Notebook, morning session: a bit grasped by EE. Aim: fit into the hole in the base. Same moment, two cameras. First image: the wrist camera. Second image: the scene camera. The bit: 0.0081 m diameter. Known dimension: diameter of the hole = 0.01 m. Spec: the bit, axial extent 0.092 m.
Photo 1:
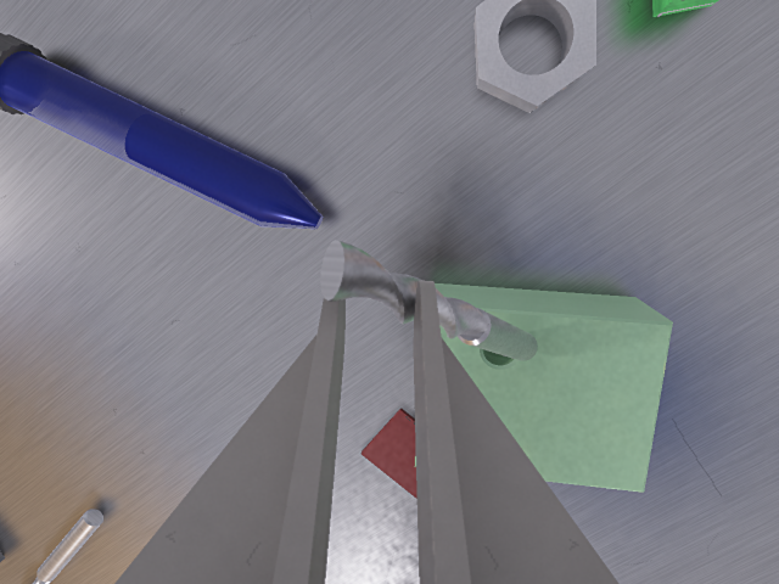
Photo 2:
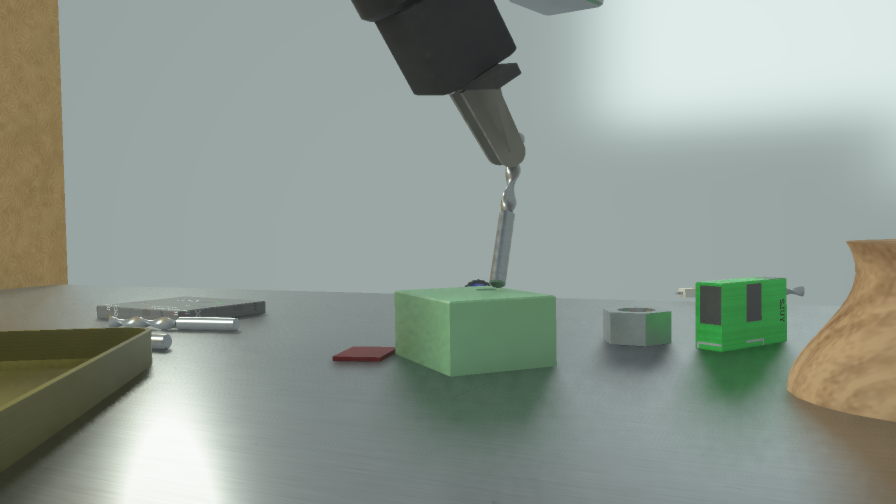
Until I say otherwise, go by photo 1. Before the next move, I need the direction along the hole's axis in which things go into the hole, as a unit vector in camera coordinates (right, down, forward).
[0.13, -0.21, 0.97]

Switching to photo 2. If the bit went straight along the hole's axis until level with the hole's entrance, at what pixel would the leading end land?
[497, 290]

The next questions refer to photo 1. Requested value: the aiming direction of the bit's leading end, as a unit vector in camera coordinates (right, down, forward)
[0.49, 0.20, 0.85]

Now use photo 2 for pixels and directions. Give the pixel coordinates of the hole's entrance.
[487, 289]

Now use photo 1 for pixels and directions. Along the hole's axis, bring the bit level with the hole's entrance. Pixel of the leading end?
[522, 343]

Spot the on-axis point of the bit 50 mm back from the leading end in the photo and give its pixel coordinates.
[455, 319]

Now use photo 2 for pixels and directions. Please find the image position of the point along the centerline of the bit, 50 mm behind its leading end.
[509, 198]

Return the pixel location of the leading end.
[497, 284]

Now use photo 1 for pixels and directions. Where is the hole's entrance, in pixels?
[500, 350]

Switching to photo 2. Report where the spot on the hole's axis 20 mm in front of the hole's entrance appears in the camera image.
[486, 249]

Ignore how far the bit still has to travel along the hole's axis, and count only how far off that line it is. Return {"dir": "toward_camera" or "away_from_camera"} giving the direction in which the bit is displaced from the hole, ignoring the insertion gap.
{"dir": "toward_camera"}

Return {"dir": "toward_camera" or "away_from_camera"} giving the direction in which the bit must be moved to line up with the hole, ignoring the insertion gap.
{"dir": "away_from_camera"}

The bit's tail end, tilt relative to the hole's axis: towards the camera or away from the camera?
away

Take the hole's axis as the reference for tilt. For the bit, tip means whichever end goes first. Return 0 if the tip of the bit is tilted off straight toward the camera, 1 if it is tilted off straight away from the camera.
0

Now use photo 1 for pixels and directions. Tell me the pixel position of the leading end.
[523, 346]

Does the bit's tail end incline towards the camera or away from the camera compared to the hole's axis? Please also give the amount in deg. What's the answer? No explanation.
towards, 29°
